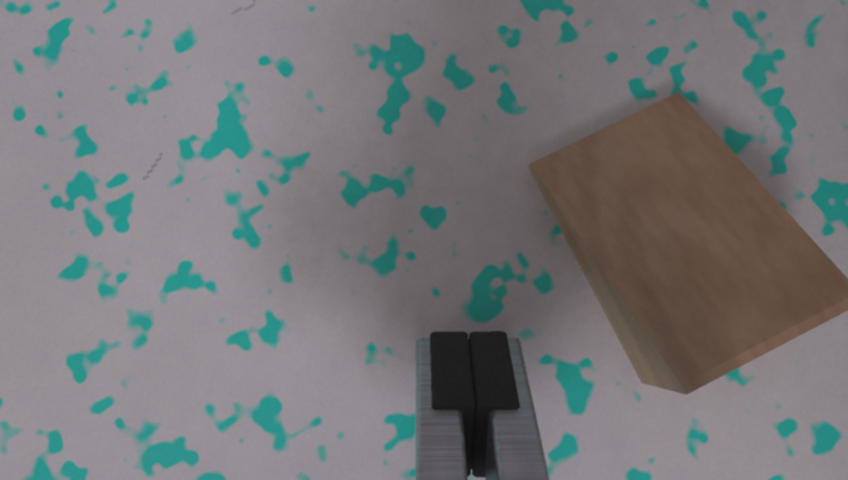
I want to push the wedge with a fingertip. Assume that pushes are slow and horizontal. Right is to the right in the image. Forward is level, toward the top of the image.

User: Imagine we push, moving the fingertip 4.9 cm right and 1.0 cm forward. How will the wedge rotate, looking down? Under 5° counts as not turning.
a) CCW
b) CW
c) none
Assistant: a

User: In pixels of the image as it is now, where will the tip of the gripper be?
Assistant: (701, 317)

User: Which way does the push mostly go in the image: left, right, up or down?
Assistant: right

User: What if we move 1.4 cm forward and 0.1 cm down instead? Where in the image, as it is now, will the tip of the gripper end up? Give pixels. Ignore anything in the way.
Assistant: (465, 300)

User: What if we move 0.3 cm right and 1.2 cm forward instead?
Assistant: (481, 307)
